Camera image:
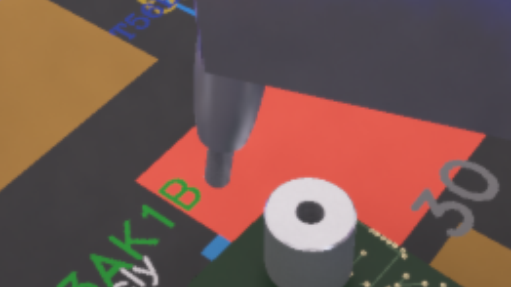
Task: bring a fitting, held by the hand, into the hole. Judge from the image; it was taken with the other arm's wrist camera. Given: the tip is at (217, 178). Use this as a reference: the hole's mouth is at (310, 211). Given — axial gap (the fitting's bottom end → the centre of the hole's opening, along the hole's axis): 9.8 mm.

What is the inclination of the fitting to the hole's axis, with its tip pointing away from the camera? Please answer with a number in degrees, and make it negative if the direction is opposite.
5
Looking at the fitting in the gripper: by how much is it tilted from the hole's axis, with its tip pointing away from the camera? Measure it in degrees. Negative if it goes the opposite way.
5
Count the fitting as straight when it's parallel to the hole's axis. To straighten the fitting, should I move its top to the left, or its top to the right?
Top to the left
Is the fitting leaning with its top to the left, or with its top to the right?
Top to the right
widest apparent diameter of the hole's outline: 29 px
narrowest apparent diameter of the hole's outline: 23 px
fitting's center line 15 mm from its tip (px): (223, 126)
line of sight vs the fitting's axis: 36°
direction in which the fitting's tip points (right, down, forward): [-0.06, 0.74, 0.67]
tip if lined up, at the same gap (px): (311, 176)
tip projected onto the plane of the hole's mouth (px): (218, 212)
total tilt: 8°
